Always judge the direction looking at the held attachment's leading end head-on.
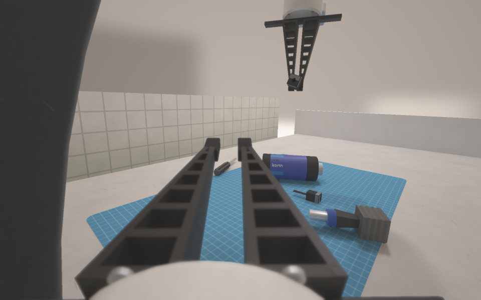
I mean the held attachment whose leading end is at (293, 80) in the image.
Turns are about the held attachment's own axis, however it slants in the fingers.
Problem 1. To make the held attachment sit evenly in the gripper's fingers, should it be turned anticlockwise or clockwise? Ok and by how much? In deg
19° anticlockwise
